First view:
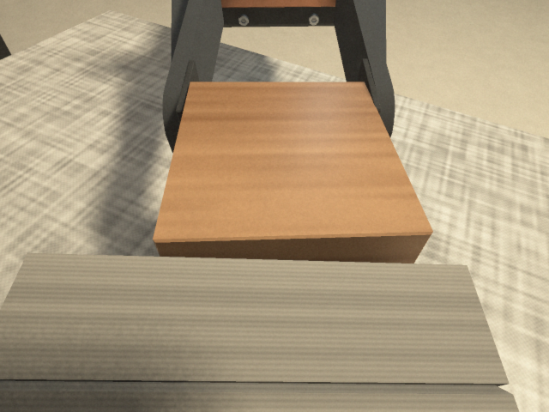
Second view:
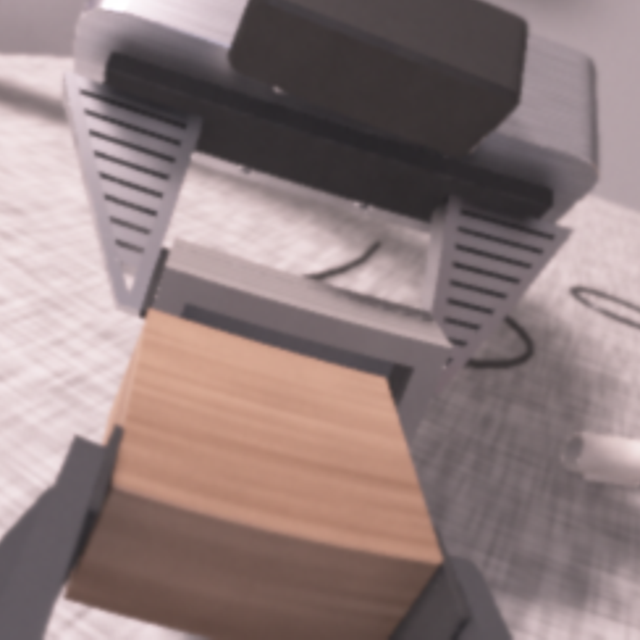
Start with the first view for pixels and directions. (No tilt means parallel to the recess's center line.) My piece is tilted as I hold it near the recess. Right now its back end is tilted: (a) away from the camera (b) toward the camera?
a

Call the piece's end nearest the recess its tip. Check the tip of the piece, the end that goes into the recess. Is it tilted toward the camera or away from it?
Toward the camera

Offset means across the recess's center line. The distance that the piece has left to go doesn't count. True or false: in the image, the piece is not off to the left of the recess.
True

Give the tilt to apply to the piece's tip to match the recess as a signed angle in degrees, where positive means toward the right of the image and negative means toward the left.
-3°
